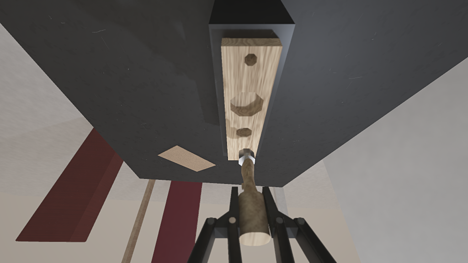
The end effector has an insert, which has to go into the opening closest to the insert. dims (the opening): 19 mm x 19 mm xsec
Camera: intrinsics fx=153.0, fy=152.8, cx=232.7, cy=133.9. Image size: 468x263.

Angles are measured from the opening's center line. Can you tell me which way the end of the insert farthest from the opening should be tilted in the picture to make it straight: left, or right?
Left
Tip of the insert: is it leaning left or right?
Left.
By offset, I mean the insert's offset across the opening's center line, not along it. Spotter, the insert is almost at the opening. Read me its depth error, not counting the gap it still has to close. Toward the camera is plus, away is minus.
-14 mm
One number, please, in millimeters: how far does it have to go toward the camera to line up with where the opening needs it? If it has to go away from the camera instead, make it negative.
+14 mm
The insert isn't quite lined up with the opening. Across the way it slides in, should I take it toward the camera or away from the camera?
toward
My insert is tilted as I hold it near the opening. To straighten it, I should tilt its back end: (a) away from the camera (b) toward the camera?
a
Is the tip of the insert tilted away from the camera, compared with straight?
Yes
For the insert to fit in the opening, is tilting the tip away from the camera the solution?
No
